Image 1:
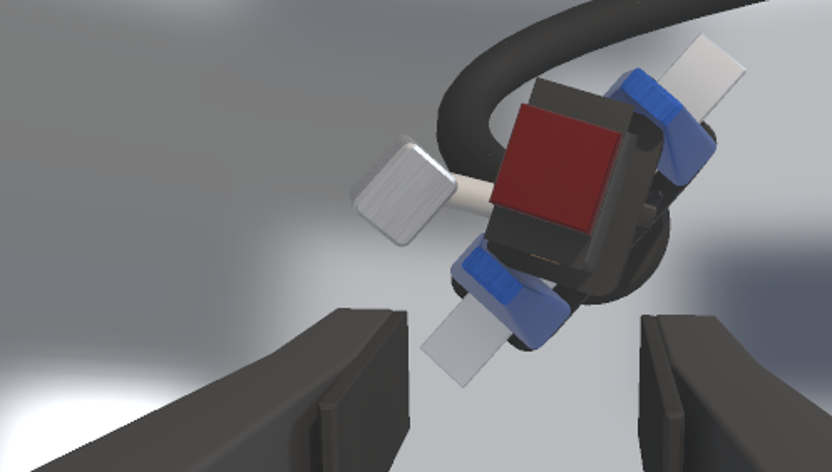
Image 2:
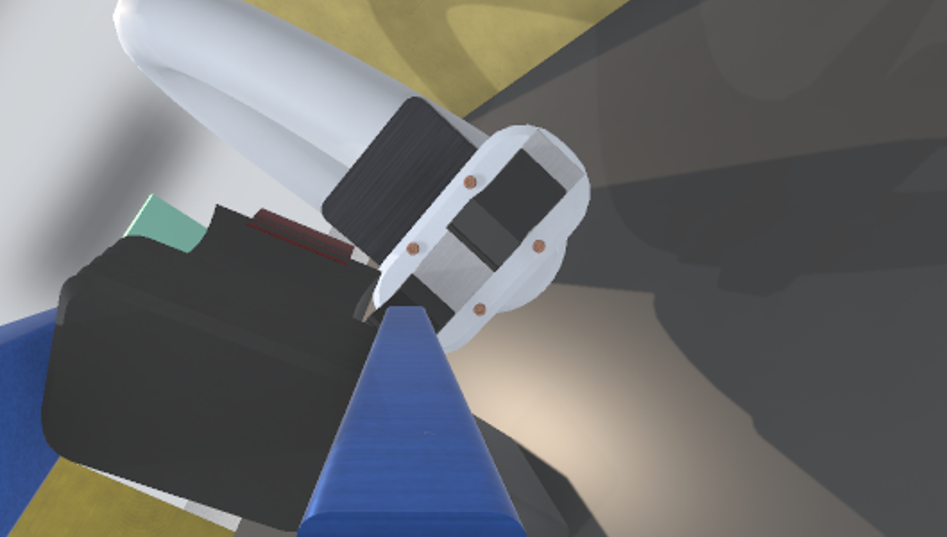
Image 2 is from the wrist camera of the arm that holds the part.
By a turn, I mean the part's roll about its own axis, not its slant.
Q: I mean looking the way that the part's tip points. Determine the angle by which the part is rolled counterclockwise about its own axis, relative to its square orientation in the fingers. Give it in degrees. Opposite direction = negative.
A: -23.6

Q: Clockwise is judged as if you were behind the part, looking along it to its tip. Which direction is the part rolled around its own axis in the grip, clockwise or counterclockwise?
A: Clockwise

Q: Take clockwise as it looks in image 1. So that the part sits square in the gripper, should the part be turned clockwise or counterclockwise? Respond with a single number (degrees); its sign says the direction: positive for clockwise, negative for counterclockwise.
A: 23.6

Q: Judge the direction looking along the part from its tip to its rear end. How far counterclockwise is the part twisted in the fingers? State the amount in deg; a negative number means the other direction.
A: 23.6
